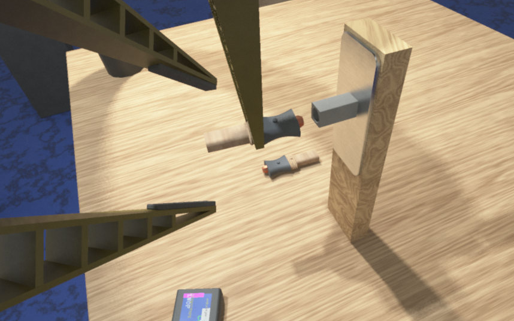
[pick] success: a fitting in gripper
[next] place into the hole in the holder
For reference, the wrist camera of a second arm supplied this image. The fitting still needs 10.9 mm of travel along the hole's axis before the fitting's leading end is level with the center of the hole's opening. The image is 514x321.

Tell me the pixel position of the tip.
(302, 120)
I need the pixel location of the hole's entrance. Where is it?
(315, 115)
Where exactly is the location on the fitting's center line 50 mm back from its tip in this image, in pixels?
(239, 135)
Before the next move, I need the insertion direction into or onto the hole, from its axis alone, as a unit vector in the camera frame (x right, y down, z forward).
[0.93, -0.30, 0.21]
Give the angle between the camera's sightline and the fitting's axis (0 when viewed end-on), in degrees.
77°
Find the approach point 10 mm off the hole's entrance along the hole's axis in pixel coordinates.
(303, 118)
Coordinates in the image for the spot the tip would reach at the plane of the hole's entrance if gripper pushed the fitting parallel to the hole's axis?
(315, 117)
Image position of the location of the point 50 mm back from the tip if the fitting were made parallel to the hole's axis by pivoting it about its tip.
(241, 138)
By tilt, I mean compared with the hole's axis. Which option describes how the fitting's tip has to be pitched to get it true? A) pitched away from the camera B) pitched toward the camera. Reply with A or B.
A
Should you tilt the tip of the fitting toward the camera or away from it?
away
